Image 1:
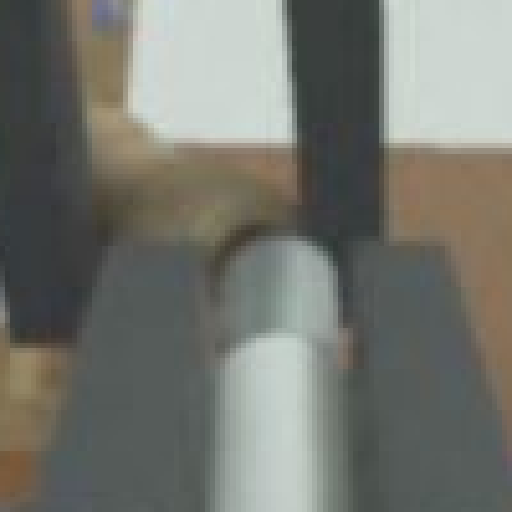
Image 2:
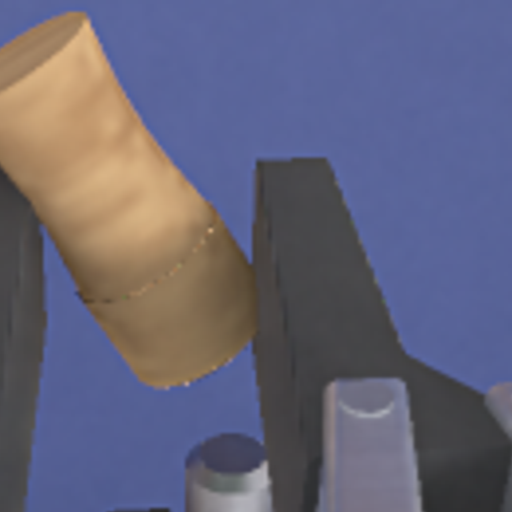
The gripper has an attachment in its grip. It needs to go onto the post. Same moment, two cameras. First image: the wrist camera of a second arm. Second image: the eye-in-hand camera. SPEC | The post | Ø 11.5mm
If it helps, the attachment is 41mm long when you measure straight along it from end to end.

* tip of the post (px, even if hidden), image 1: (279, 279)
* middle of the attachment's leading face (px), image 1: (251, 272)
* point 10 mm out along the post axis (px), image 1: (279, 236)
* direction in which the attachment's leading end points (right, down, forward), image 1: [0.51, 0.24, -0.83]
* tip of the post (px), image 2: (232, 453)
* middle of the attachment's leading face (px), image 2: (202, 333)
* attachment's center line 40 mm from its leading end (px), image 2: (18, 63)
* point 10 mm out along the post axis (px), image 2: (235, 388)
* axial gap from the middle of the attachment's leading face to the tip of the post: 13.8 mm
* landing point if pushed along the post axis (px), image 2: (200, 423)
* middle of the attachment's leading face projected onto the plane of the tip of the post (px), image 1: (249, 333)

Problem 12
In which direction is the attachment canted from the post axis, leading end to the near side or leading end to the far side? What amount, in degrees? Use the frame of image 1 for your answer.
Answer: near side, 6°

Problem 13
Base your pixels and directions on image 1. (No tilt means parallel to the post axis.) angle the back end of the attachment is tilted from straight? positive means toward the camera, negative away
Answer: -6°

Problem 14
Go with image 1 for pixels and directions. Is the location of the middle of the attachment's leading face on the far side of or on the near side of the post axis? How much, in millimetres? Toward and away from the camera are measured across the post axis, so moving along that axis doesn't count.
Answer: far side, 6.4 mm

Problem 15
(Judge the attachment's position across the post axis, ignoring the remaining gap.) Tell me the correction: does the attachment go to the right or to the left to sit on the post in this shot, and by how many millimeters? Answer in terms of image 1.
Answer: To the right, 3.0 millimeters

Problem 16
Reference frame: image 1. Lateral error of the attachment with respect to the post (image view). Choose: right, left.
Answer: Left

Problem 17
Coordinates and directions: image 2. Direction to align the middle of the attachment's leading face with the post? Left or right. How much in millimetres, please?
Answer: right, 4.1 mm

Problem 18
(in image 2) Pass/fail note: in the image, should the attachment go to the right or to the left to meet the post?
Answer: To the right
